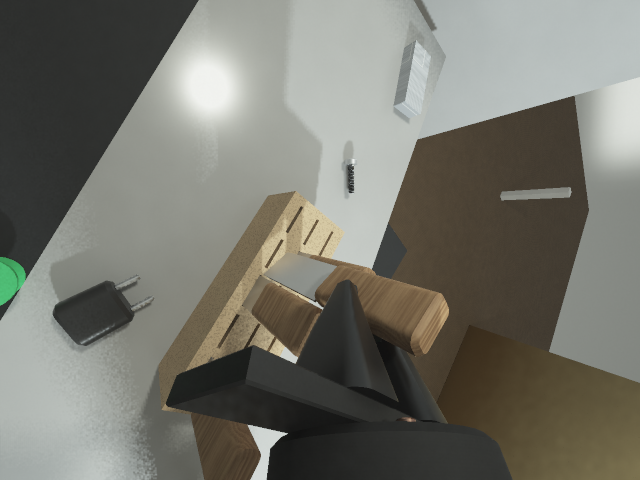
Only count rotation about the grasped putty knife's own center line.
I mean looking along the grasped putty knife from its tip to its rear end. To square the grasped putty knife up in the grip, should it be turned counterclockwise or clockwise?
Clockwise
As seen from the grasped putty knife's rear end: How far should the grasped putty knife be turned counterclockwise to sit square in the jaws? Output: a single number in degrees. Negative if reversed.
15
